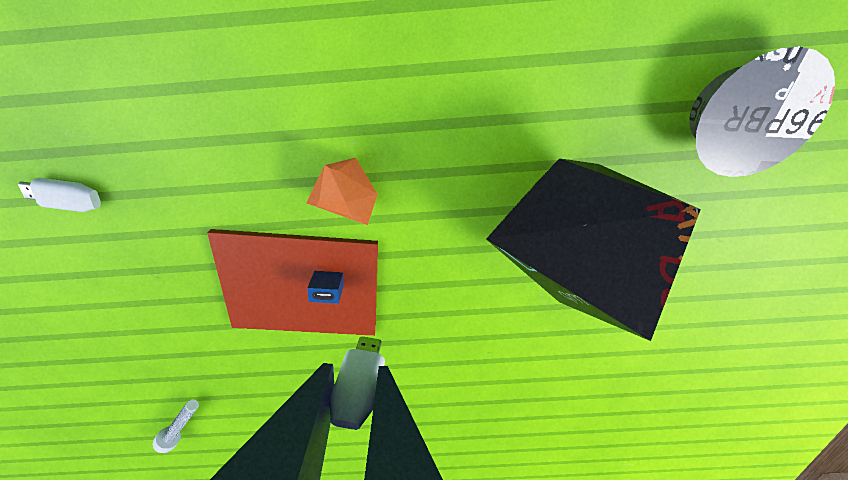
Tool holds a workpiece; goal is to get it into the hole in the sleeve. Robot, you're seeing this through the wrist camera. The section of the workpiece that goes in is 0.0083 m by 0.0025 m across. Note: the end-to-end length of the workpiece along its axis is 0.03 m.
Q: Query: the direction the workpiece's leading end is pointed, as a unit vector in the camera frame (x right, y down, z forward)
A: [0.14, -0.62, 0.77]
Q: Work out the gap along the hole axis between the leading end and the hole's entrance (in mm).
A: 46.8
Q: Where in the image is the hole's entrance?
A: (323, 295)
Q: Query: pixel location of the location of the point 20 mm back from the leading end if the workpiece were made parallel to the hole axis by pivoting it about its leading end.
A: (363, 388)
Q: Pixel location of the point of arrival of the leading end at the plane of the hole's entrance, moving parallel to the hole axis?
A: (382, 263)
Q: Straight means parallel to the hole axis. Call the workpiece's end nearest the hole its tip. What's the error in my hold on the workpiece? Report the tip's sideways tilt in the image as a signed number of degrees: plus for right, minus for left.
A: 6°
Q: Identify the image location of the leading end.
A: (370, 339)
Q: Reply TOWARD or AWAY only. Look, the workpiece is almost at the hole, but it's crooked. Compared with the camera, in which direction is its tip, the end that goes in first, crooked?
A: TOWARD
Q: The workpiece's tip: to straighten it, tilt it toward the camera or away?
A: Away, by 9°.
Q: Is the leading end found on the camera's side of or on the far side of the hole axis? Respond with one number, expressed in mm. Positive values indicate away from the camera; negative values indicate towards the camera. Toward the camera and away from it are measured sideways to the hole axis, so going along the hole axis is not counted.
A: -27.5
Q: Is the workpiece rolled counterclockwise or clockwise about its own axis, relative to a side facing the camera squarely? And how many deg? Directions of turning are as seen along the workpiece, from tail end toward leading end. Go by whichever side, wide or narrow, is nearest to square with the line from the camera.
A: 11° counterclockwise
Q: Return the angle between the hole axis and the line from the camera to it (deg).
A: 43
